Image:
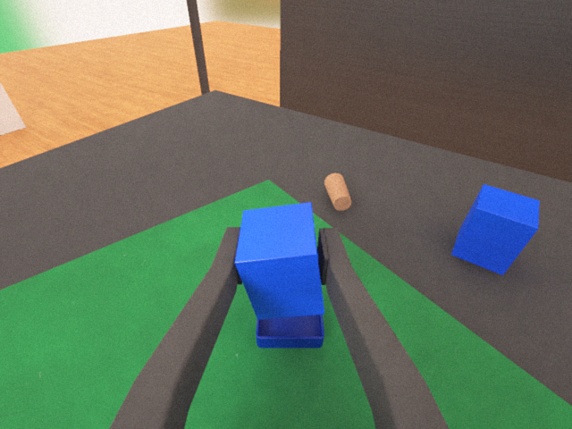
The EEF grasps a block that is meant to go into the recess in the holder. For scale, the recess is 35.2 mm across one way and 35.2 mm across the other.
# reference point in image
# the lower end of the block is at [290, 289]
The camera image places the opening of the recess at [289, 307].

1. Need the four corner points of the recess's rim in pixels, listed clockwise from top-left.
[261, 282], [317, 283], [322, 336], [257, 336]

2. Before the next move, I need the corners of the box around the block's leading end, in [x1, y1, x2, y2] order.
[257, 261, 324, 320]

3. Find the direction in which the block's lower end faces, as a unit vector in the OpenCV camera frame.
[0.15, 0.76, 0.64]

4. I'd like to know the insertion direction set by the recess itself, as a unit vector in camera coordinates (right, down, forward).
[-0.01, 0.77, 0.64]

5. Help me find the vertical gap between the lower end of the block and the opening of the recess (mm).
17.7

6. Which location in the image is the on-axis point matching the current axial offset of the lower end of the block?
[290, 289]

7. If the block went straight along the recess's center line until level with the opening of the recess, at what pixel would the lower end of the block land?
[289, 307]

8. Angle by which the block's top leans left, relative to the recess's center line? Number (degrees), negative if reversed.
+10

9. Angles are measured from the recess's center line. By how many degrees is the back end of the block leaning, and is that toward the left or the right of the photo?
10°, toward the left.

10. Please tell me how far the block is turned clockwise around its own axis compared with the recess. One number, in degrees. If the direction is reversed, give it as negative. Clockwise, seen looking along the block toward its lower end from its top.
0

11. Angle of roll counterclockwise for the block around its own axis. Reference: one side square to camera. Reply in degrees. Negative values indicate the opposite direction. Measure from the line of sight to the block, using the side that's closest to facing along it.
-10
